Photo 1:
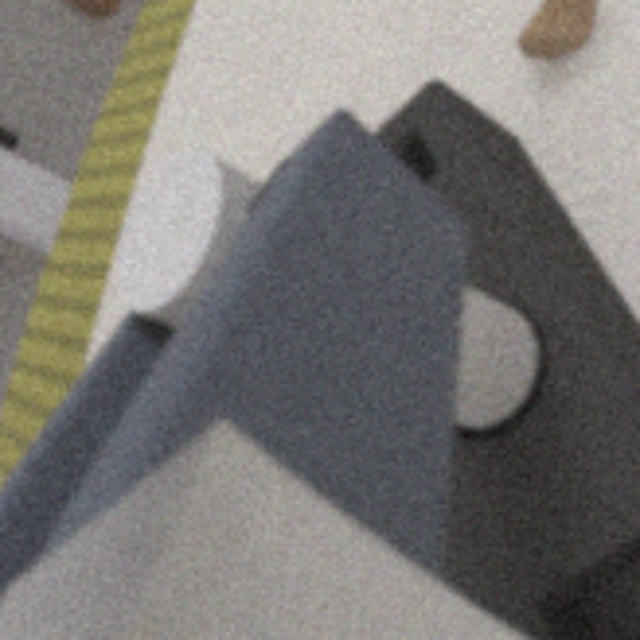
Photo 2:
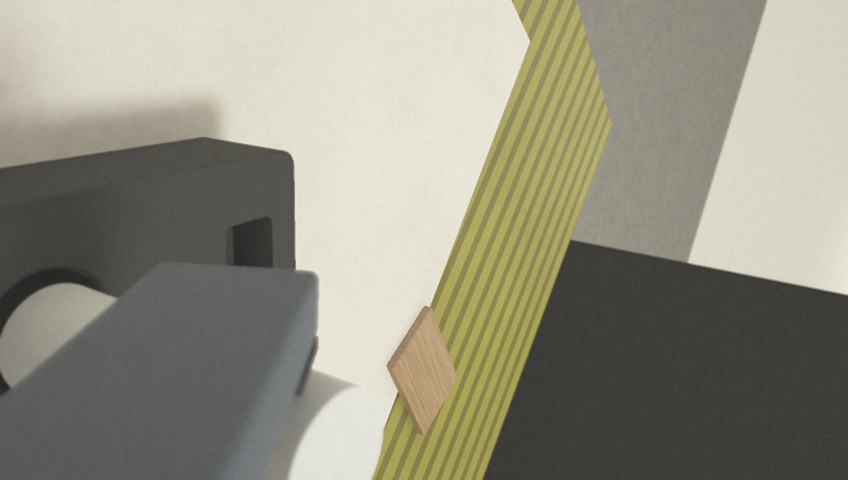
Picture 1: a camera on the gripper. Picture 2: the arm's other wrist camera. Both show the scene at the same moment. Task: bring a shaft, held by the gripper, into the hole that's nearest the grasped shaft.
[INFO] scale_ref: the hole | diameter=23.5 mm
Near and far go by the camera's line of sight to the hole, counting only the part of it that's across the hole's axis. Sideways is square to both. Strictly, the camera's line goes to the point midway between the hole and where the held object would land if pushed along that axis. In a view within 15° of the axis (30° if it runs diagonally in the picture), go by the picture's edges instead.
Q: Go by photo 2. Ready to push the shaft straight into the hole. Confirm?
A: Yes. It's lined up and straight, so push it straight in.
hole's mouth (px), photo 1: (484, 369)
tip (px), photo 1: (483, 364)
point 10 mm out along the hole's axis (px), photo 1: (447, 355)
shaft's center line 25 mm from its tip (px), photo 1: (380, 323)
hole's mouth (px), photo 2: (51, 334)
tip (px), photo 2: (57, 340)
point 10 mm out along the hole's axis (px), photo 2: (87, 348)
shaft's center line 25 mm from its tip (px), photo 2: (151, 381)
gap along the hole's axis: 1.4 mm
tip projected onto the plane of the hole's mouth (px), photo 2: (52, 338)
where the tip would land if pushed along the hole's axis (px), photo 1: (488, 366)
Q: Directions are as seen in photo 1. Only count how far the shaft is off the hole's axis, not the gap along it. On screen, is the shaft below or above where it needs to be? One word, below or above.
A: above
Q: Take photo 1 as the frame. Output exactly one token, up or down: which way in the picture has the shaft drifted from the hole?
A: up
